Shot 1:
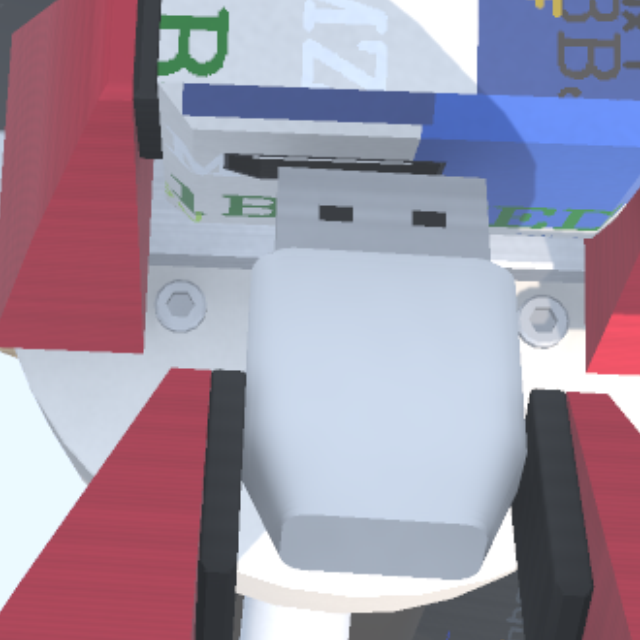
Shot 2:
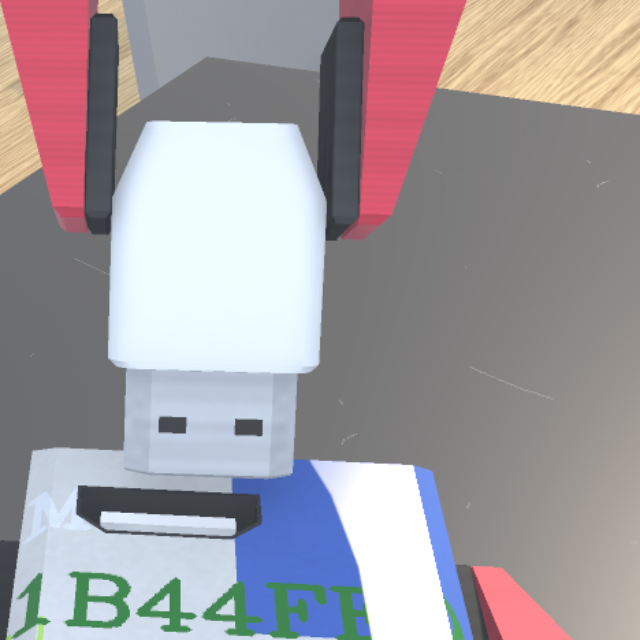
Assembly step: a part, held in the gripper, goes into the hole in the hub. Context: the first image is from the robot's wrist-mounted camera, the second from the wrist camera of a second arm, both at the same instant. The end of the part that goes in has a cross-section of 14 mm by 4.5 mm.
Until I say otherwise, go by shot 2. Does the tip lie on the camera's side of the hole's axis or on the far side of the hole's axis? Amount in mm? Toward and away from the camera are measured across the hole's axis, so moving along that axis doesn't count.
Far side, 2.9 mm

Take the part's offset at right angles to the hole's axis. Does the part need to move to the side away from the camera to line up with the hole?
No

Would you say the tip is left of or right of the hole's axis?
Right

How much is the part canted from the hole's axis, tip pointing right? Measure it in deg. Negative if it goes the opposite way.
3

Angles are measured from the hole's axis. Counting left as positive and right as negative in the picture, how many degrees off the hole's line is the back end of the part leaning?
3°

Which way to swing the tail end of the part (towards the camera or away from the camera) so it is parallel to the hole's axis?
Towards

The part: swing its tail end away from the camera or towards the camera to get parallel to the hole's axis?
Towards

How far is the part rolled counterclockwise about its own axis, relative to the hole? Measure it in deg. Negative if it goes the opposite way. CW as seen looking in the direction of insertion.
0

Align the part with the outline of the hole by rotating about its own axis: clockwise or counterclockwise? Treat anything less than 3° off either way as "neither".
neither
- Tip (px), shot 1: (379, 192)
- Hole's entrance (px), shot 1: (332, 169)
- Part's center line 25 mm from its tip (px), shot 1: (381, 497)
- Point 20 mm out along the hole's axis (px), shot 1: (325, 453)
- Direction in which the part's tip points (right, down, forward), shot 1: [0.07, -0.72, 0.69]
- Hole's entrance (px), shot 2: (168, 512)
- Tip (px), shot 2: (207, 472)
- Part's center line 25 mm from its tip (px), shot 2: (219, 168)
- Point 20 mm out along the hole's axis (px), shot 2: (183, 307)
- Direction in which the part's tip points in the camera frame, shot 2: [-0.02, 0.99, 0.15]
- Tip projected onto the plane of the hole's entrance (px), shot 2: (205, 493)
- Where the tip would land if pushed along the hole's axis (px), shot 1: (379, 160)
